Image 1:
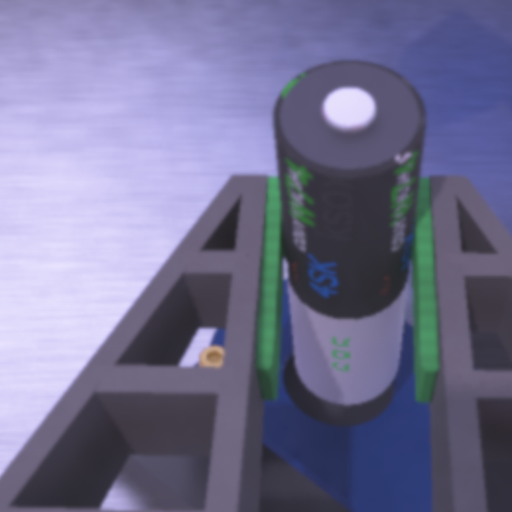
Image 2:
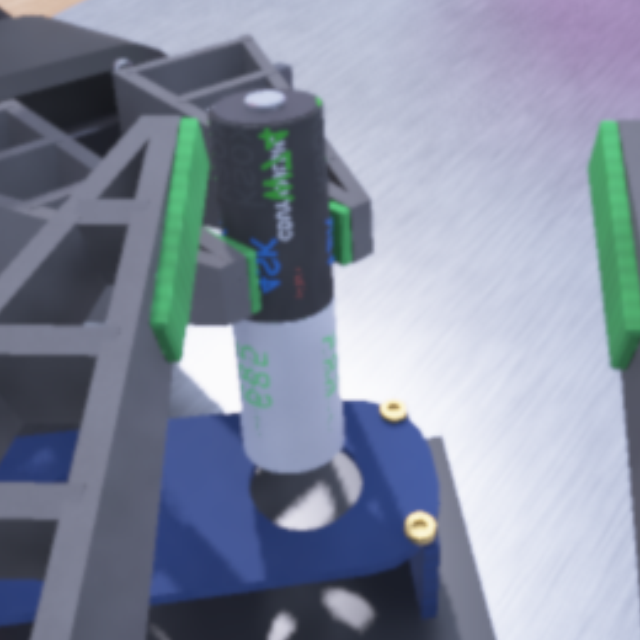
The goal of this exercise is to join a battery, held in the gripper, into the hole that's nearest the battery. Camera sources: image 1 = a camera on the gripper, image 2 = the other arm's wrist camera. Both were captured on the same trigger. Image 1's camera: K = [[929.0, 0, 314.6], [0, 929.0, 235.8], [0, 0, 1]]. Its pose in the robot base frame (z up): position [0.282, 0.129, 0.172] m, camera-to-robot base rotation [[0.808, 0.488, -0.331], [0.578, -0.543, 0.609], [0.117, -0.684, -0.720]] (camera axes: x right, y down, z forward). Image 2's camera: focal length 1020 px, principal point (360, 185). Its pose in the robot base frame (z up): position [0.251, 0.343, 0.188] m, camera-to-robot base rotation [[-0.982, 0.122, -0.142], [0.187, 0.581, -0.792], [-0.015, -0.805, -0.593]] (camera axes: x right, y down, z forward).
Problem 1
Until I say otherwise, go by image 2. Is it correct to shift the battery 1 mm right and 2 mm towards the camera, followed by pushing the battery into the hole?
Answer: Not yet. Swing the battery's upper end 13° towards the camera, pivoting on its lower end. Then make that move, and slide it straight in.
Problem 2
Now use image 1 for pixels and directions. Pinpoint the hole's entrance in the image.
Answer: (339, 376)
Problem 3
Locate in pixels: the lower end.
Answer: (347, 356)
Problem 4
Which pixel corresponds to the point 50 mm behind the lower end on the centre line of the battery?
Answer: (348, 189)
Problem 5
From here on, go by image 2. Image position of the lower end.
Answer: (294, 441)
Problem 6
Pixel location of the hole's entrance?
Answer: (305, 480)
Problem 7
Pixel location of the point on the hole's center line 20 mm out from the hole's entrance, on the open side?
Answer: (299, 407)
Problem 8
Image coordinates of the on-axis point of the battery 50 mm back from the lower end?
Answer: (272, 192)
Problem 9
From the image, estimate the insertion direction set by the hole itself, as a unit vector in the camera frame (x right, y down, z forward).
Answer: [0.01, 0.80, 0.59]
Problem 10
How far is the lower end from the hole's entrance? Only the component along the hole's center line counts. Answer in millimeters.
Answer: 9 mm
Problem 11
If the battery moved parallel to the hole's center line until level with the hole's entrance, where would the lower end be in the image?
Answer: (297, 473)
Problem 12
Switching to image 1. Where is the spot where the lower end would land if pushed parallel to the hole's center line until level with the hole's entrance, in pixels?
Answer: (339, 386)
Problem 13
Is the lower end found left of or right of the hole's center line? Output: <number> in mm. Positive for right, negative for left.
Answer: 1
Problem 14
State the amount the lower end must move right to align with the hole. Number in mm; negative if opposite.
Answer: -1
